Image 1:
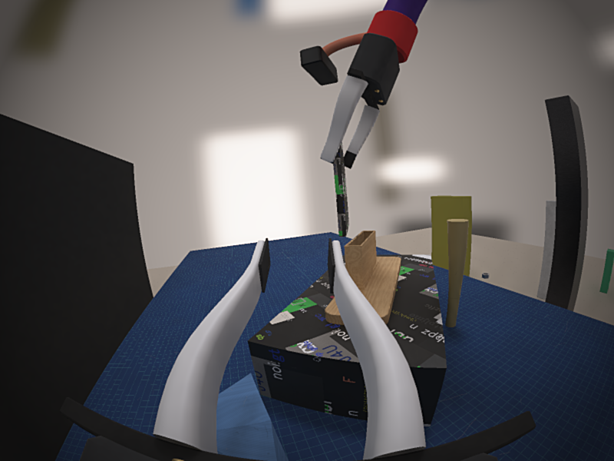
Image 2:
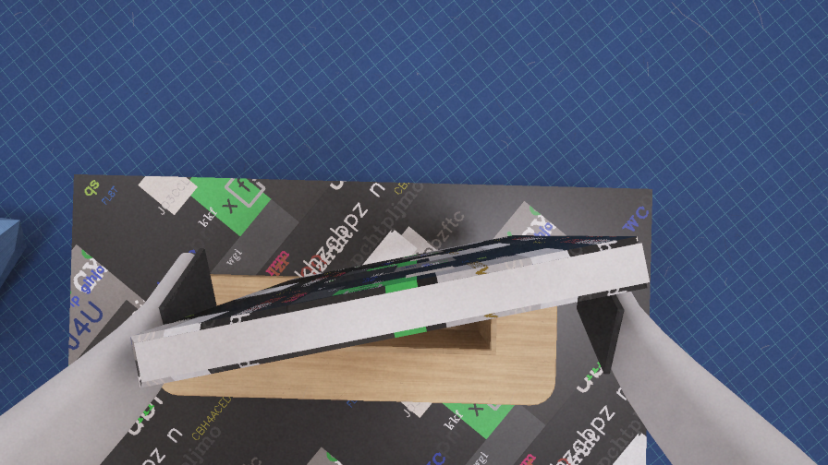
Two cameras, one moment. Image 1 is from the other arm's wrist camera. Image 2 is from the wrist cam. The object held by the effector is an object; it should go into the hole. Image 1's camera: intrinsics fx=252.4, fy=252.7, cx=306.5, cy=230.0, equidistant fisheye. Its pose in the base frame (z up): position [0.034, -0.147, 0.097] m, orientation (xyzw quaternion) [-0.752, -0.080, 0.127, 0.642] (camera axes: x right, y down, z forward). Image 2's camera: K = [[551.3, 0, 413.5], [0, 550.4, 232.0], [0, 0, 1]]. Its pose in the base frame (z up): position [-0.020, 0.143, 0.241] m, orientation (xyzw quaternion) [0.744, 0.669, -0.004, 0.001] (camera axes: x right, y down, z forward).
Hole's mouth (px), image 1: (362, 237)
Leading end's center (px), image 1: (344, 230)
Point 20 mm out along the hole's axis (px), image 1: (361, 218)
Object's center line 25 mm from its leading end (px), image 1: (343, 209)
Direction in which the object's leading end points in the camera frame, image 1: [0.09, 0.99, 0.14]
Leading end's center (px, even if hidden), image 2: (404, 268)
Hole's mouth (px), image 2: (375, 328)
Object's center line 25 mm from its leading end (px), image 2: (402, 273)
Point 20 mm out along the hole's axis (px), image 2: (371, 339)
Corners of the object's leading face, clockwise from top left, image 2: (295, 281), (511, 238), (514, 255), (298, 297)
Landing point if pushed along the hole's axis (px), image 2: (405, 267)
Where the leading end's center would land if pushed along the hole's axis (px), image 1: (345, 235)
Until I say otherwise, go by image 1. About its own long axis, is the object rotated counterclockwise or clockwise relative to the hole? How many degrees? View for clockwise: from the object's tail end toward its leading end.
12.7° counterclockwise
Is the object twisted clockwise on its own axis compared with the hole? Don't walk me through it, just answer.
No
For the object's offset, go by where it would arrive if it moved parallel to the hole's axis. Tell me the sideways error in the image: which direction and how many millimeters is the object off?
Left, 19 mm
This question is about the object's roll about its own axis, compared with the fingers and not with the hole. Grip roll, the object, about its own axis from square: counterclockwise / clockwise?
Counterclockwise
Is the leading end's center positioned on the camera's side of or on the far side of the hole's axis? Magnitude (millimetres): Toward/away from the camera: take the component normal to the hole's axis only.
15 mm to the far side
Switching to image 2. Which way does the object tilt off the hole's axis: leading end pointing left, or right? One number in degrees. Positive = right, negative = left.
0.0
